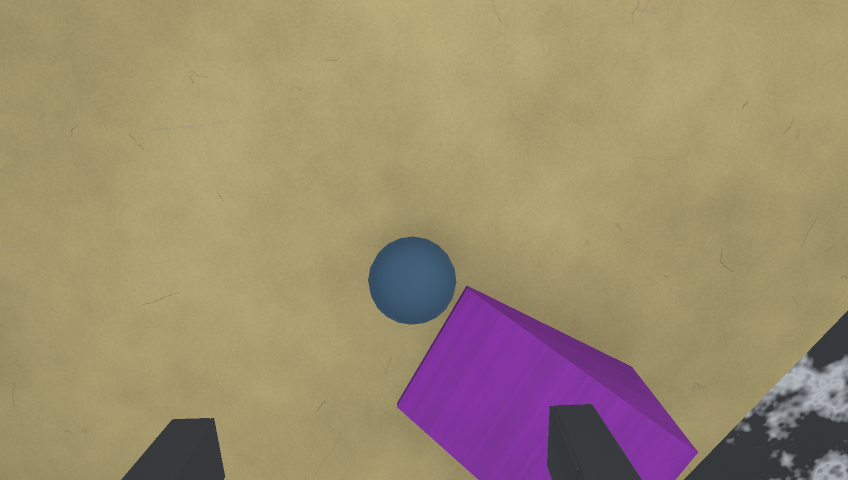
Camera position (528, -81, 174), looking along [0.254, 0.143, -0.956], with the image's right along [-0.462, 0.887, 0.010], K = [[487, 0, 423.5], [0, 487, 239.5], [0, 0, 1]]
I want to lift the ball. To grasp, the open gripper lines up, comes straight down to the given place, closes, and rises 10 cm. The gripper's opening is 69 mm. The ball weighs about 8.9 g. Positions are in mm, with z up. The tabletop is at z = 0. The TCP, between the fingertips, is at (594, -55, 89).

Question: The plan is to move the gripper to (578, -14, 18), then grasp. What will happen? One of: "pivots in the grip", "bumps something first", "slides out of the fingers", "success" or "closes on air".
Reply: bumps something first
